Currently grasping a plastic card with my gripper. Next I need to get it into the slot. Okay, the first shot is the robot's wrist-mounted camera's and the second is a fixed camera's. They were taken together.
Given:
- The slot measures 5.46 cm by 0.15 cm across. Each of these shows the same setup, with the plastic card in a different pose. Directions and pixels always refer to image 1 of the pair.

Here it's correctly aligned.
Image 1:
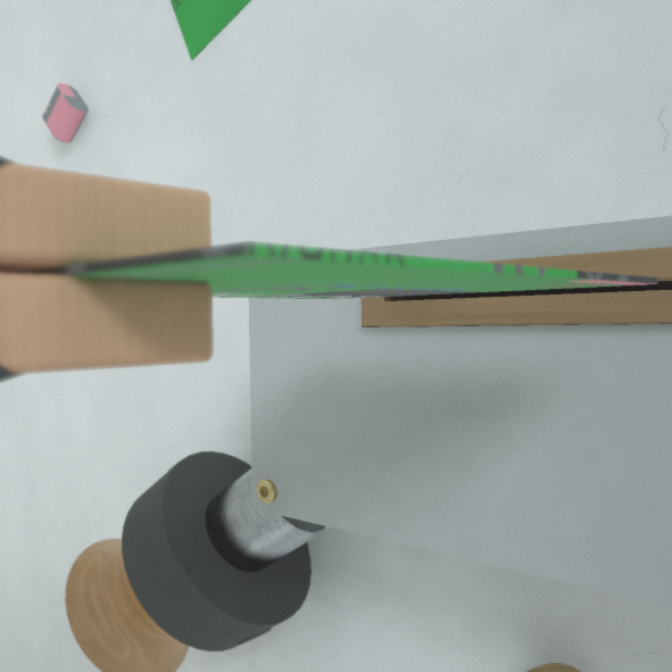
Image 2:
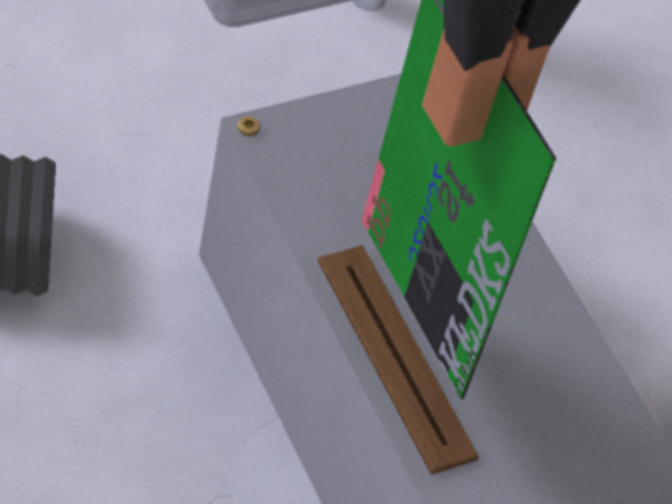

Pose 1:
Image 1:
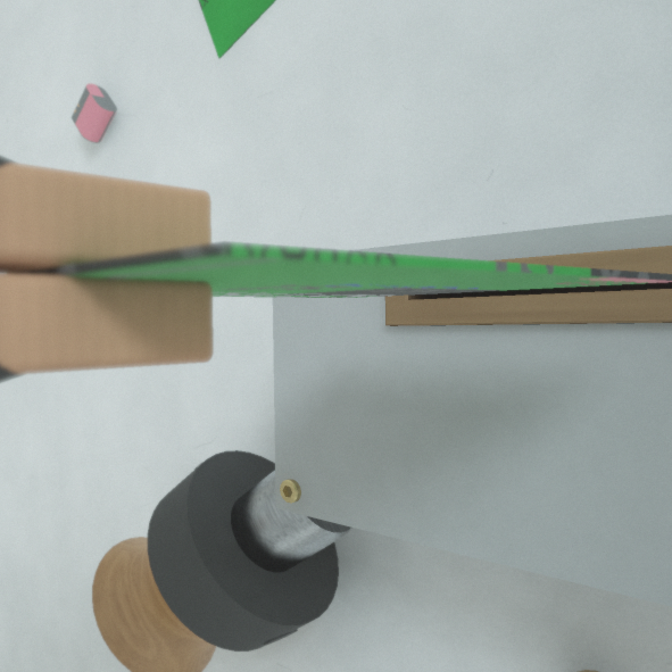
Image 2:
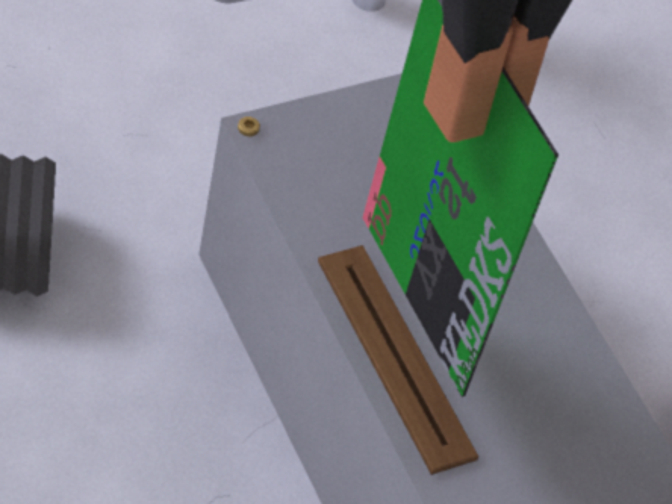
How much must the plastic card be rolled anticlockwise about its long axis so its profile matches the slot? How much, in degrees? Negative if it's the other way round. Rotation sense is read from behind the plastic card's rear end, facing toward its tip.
0.0
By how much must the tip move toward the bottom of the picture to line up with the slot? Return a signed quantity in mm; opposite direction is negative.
-0.1
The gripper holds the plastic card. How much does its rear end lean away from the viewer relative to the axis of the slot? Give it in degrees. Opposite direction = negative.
0.1
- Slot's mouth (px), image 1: (542, 290)
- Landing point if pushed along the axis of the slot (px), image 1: (542, 290)

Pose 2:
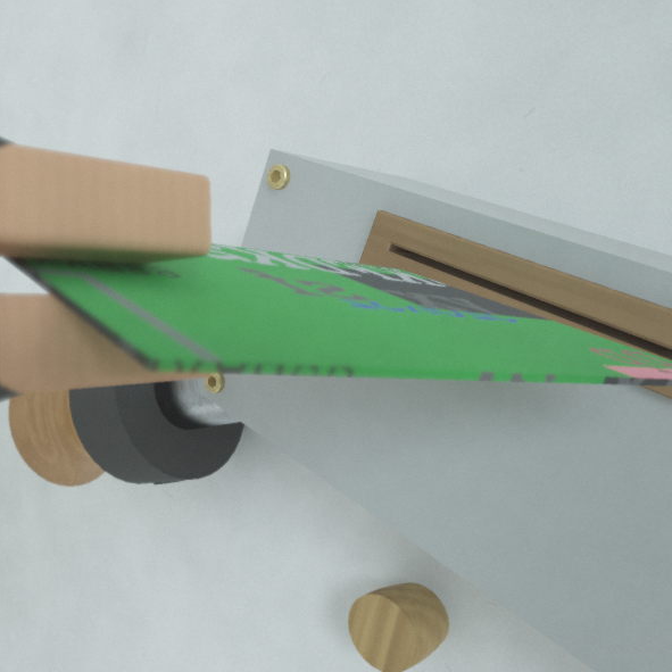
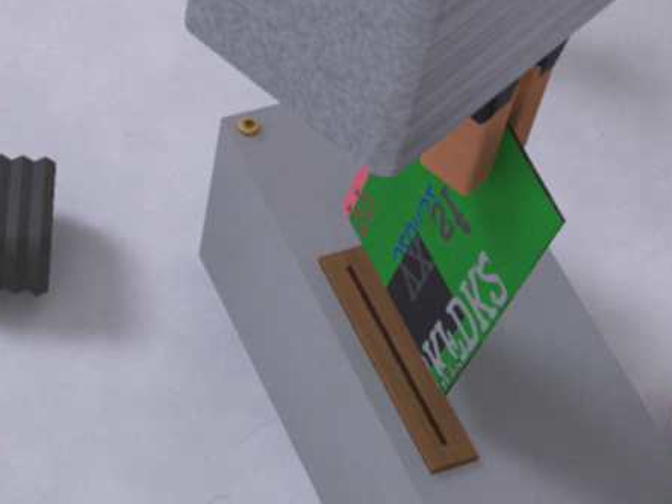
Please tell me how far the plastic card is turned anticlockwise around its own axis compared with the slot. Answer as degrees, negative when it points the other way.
4.1
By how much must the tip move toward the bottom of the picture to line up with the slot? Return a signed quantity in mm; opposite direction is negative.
-3.3
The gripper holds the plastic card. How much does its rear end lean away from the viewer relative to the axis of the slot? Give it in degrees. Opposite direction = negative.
9.2
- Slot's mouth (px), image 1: (519, 297)
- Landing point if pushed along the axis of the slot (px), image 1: (564, 317)

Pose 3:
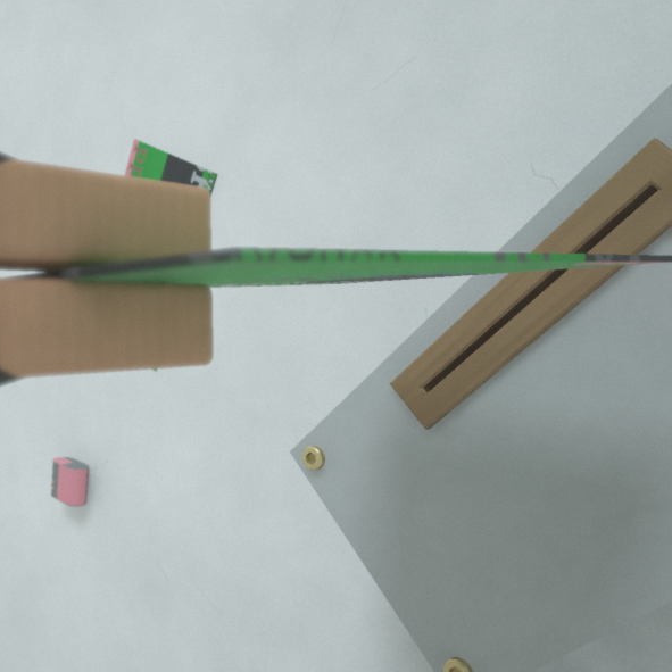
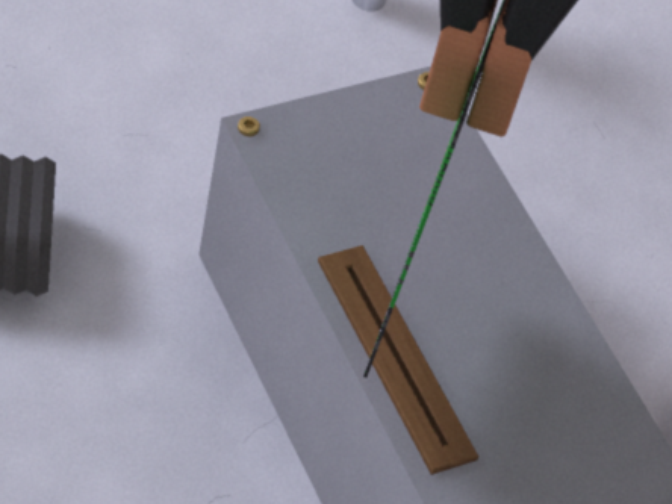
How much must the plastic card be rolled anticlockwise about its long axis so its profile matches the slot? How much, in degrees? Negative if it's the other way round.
41.5
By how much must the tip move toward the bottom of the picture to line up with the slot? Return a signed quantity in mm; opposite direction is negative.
4.6
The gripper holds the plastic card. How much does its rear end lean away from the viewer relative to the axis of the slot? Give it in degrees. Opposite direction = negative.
1.5
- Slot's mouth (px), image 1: (525, 300)
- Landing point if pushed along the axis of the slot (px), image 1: (535, 276)

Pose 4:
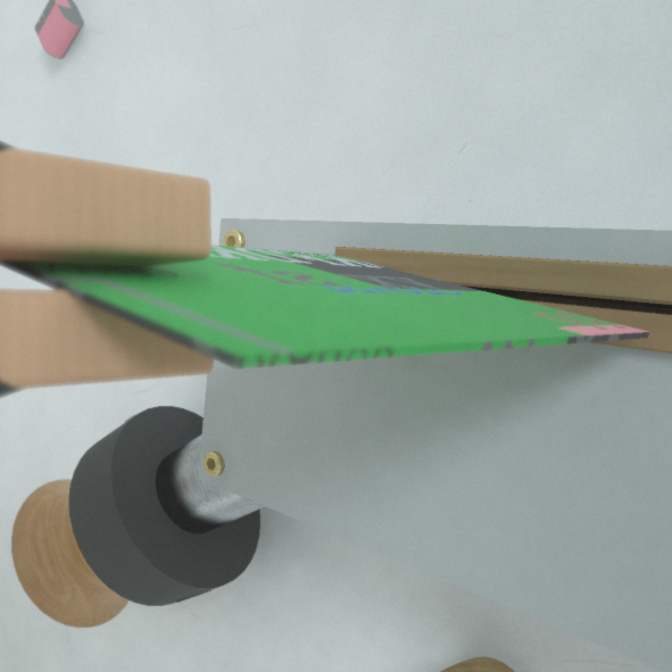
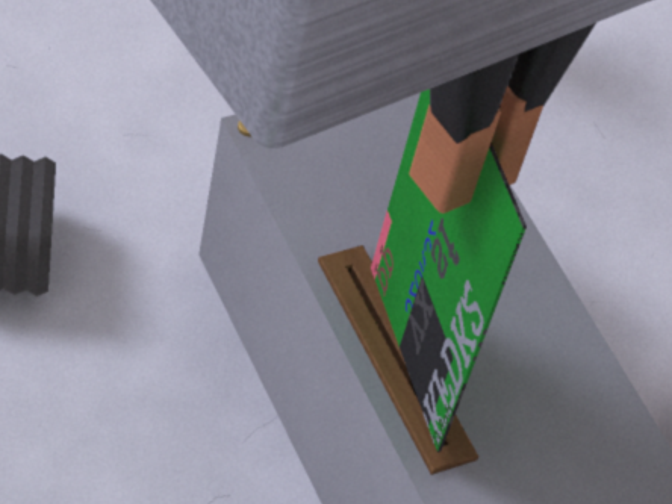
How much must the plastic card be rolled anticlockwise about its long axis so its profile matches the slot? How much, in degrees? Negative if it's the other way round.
8.2
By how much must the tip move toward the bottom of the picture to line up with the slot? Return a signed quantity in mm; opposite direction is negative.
0.4
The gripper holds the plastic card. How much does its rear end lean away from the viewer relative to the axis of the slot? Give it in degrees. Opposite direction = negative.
0.0
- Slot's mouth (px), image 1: (495, 293)
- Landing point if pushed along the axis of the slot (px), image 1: (475, 290)

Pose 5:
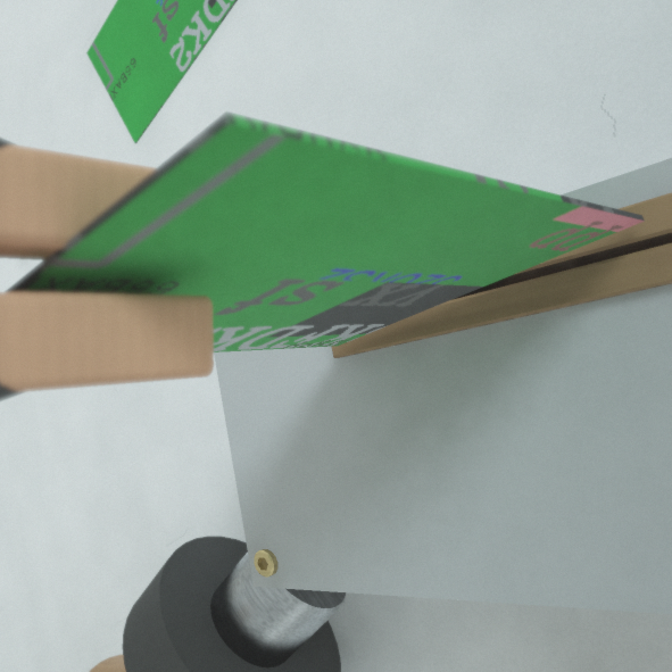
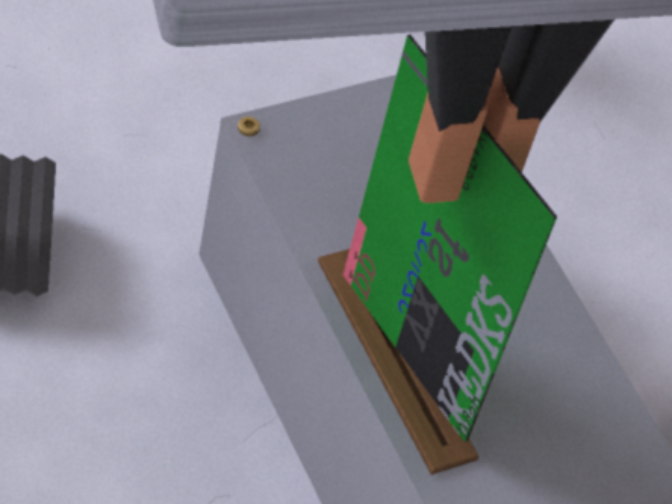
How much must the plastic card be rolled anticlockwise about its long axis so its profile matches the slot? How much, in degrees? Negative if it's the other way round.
-7.6
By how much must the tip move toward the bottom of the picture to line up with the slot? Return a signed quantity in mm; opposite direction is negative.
-1.0
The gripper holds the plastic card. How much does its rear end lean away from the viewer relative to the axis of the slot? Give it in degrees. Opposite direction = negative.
0.0
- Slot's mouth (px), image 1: (487, 285)
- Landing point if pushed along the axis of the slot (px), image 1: (472, 291)
